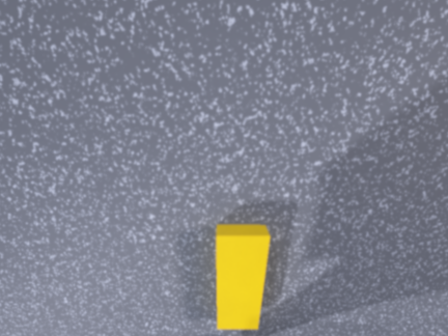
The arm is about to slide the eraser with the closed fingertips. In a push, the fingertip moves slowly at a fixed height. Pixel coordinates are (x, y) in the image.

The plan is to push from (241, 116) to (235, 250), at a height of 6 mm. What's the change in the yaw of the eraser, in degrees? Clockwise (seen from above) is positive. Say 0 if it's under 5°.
0
